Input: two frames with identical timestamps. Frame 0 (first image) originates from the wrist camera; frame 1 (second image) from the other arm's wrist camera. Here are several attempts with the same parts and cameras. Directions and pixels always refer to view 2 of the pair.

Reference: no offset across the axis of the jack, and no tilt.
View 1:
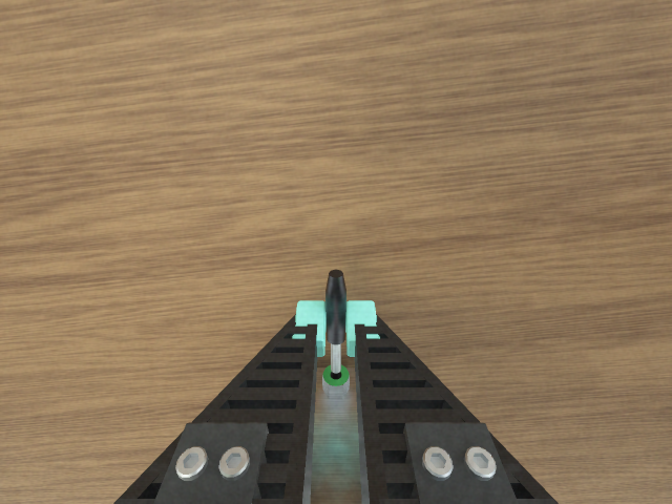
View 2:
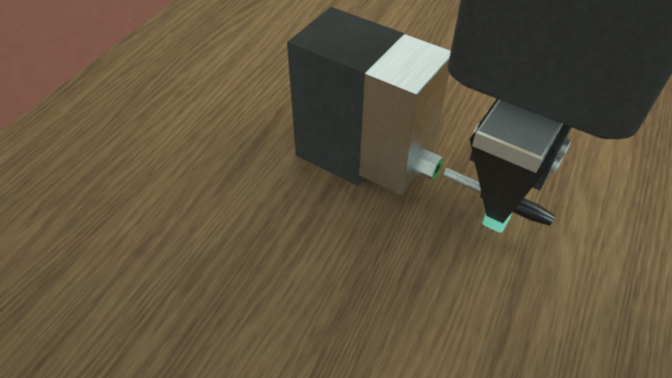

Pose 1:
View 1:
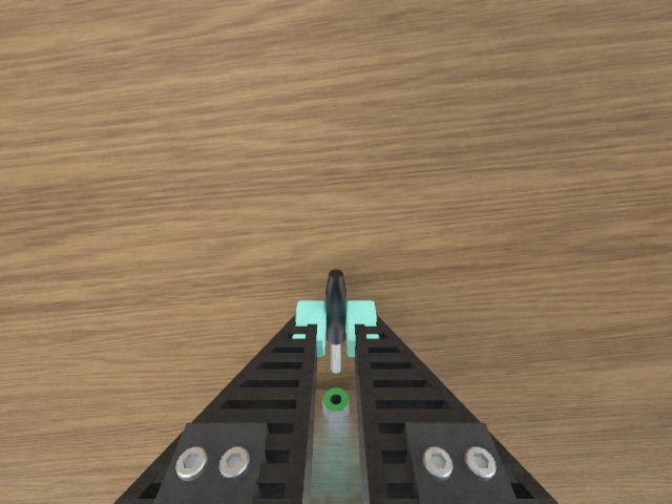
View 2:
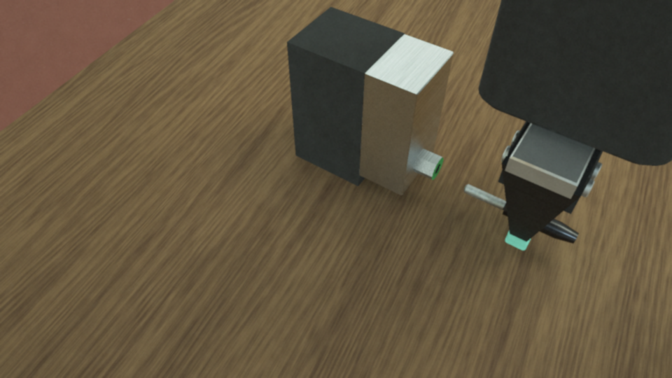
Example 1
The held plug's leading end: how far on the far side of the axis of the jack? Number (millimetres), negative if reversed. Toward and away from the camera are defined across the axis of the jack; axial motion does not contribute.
2.7
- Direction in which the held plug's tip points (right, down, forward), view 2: [-0.84, -0.42, 0.36]
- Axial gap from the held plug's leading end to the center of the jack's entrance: 13.3 mm

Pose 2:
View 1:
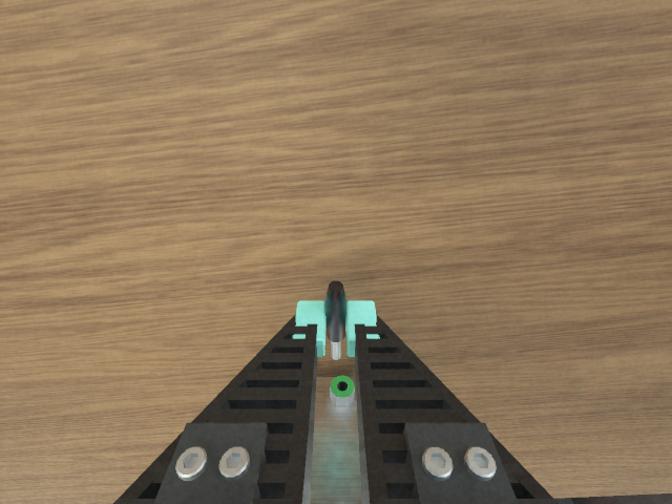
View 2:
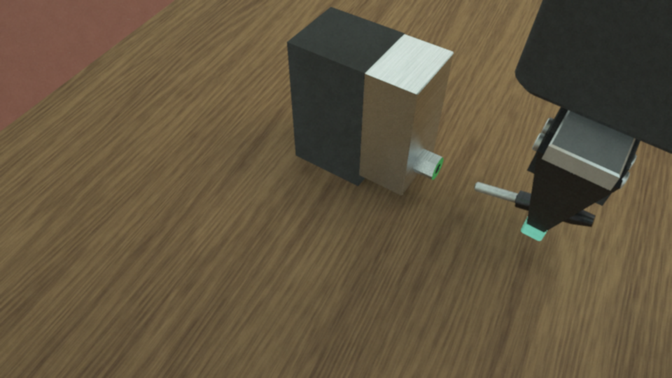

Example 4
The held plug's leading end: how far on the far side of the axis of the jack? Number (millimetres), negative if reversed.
4.1
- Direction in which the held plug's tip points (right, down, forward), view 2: [-0.82, -0.28, 0.49]
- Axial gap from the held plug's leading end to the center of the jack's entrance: 16.6 mm

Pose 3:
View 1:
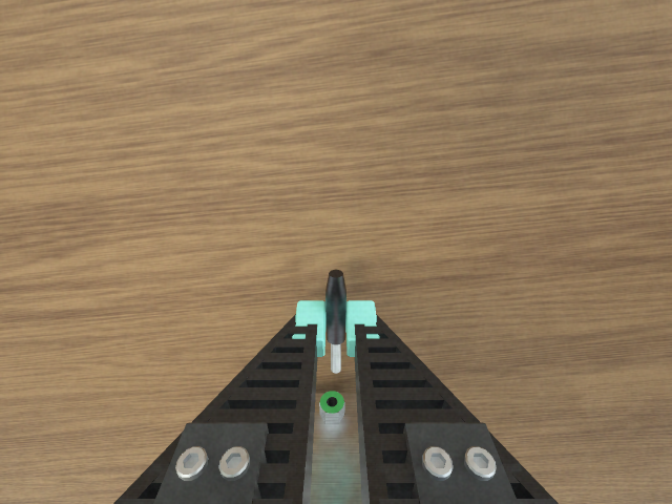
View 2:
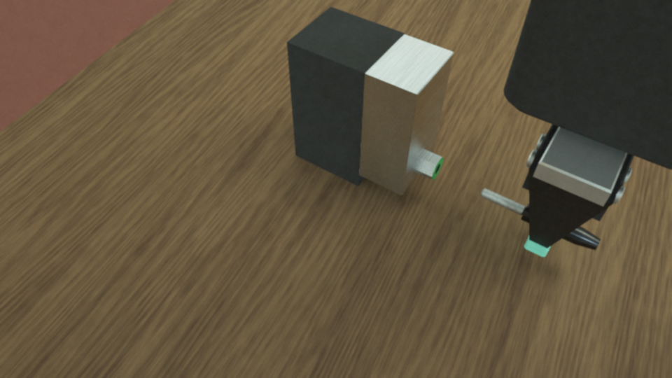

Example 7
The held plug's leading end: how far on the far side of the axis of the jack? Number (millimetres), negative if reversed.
-1.1
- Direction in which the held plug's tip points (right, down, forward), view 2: [-0.84, -0.42, 0.36]
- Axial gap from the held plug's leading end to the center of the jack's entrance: 20.7 mm

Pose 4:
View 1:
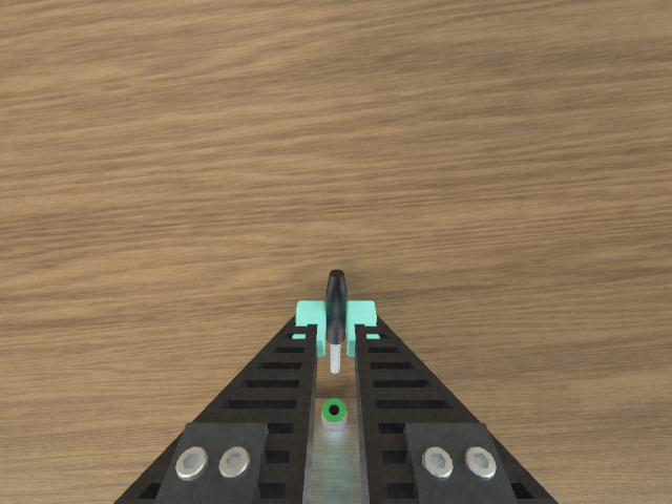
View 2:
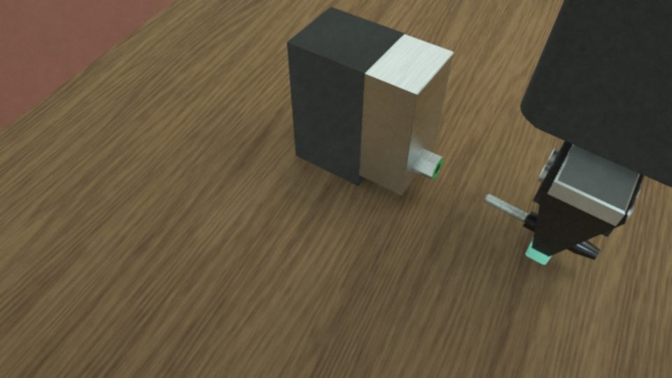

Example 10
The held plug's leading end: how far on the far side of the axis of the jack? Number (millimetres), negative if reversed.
2.3
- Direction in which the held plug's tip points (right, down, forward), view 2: [-0.83, -0.46, 0.32]
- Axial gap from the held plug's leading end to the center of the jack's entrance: 22.5 mm
